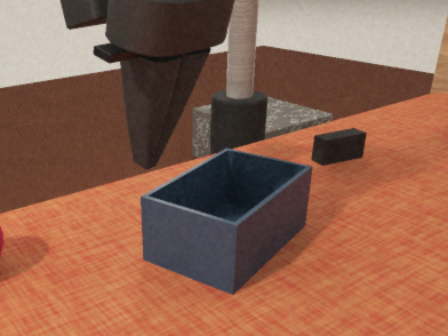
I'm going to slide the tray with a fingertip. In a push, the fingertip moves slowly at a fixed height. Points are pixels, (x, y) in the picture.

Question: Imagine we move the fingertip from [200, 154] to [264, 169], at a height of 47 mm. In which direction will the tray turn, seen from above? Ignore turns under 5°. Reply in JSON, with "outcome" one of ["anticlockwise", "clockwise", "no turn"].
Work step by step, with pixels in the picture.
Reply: In the picture, it goes mostly right.
The center of mass is at [229, 218]. Projected to the push's height, it's at [230, 194].
The push's line passes above the center of mass.
Pushing right, above the center of mass, turns it clockwise.
Answer: {"outcome": "clockwise"}
